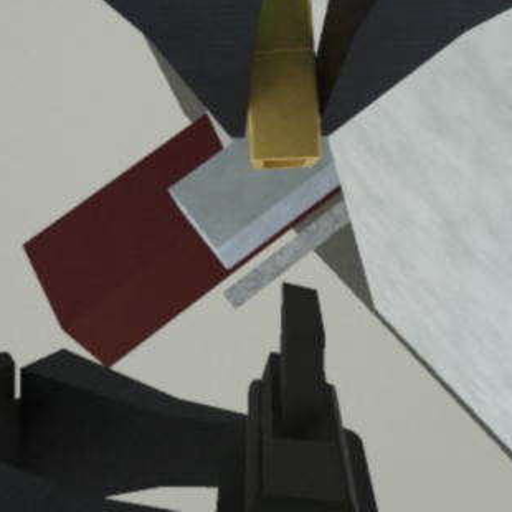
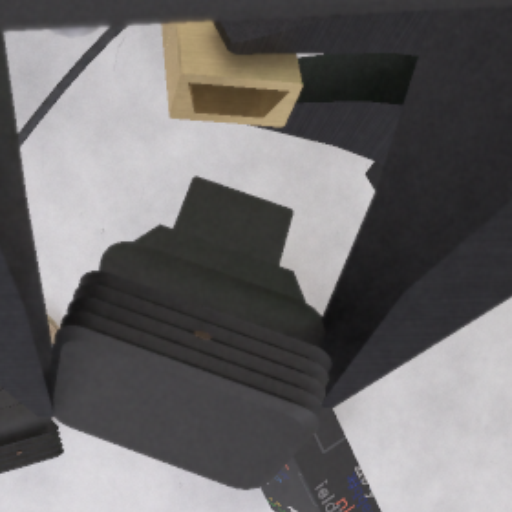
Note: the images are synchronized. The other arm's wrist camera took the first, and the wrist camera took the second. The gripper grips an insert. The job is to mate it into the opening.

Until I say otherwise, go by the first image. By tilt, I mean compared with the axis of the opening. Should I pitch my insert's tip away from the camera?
Yes.

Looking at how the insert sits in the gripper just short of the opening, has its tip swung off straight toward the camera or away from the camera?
Its tip has swung 20° toward the camera.

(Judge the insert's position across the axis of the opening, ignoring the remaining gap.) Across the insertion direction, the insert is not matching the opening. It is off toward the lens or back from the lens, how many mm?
Back from the lens, 1.6 mm.

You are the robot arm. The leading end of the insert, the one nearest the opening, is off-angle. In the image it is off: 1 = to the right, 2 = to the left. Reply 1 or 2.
1

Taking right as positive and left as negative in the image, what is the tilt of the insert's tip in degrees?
5°
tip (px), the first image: (302, 307)
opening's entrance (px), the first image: (284, 163)
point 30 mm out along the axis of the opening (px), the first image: (291, 297)
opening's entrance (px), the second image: (234, 101)
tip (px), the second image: (238, 204)
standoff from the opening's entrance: 32.3 mm
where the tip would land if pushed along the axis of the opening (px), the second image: (226, 108)
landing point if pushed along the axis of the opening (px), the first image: (294, 163)
